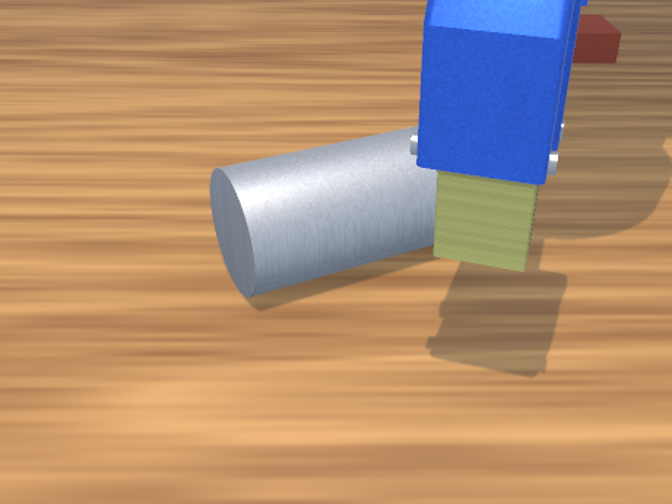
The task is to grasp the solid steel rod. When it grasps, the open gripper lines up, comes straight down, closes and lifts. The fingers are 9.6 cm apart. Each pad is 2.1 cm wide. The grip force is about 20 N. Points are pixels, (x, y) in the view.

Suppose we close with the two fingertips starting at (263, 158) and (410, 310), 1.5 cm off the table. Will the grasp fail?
No
